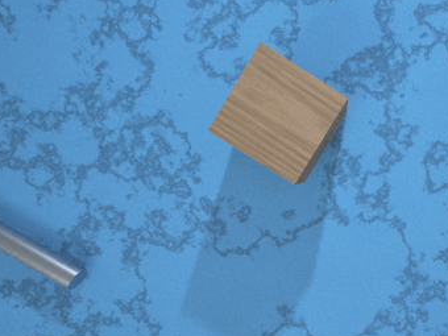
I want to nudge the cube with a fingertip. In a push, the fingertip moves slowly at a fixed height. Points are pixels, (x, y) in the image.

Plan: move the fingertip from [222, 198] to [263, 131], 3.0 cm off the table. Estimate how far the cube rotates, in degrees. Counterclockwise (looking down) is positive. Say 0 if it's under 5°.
-14

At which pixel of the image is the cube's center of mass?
[285, 121]
